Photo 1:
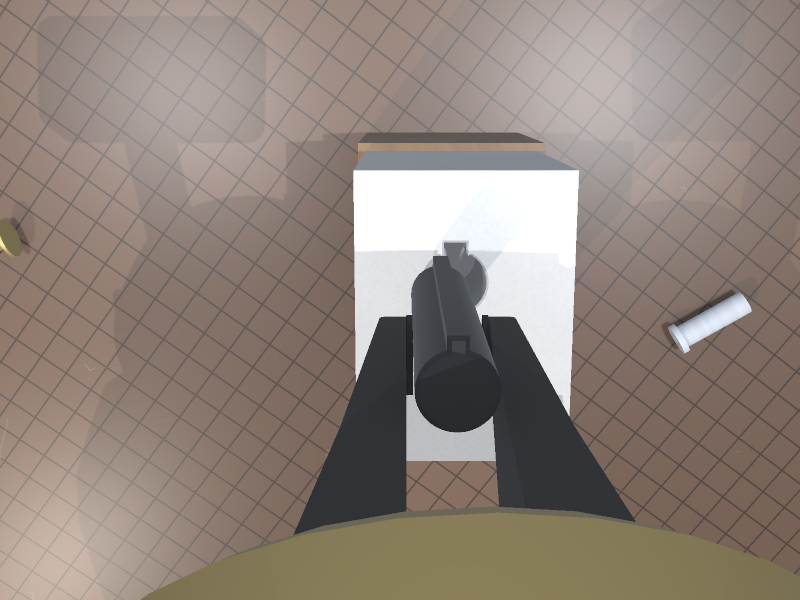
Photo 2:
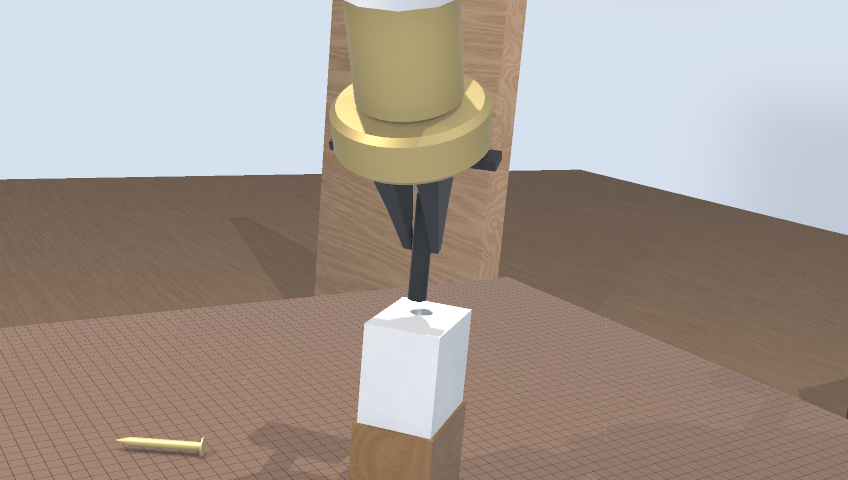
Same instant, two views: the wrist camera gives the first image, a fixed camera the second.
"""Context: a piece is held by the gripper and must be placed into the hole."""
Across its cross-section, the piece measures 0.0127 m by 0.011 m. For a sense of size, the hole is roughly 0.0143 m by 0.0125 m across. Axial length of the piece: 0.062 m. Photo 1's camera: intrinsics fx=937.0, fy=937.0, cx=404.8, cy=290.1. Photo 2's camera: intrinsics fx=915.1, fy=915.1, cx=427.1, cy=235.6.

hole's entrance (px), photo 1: (455, 282)
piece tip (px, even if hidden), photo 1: (440, 293)
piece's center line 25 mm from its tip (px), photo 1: (445, 324)
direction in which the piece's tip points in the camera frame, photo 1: [0.00, -0.20, 0.98]
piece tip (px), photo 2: (417, 299)
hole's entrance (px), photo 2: (421, 312)
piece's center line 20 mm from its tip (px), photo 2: (420, 265)
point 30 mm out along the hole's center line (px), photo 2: (426, 261)
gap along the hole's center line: 7.1 mm
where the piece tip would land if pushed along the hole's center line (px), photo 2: (416, 311)
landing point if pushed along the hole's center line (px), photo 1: (438, 285)
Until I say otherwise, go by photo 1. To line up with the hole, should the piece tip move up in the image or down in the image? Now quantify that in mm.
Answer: 0.5 mm up
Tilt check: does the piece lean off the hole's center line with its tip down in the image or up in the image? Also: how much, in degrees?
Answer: 1 degree down
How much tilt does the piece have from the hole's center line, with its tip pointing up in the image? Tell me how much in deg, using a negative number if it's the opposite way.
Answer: -1
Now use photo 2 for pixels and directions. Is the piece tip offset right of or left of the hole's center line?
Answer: left
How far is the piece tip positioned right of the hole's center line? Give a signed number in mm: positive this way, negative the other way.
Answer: -3.2
